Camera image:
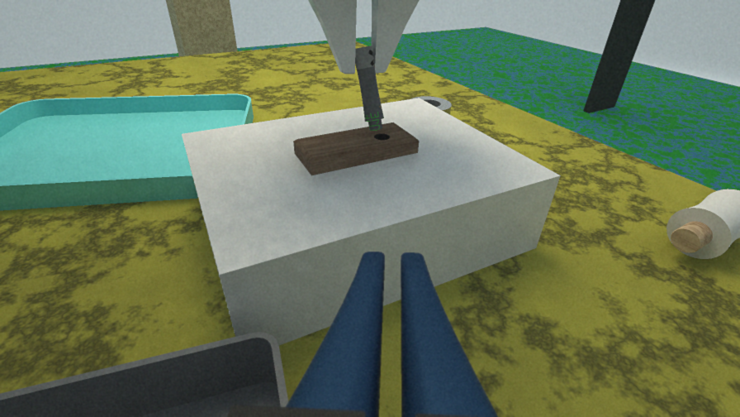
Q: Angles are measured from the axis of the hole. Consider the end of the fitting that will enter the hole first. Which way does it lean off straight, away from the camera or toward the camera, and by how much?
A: Toward the camera, 14°
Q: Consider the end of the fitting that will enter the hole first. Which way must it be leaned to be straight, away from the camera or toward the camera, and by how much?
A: Away from the camera, 14°
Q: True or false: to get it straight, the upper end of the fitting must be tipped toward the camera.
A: True
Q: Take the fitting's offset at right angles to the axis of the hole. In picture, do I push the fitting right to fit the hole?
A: Yes
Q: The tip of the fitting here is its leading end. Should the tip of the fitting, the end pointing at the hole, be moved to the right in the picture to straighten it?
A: No
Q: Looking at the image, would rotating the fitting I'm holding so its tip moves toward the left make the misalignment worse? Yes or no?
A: No
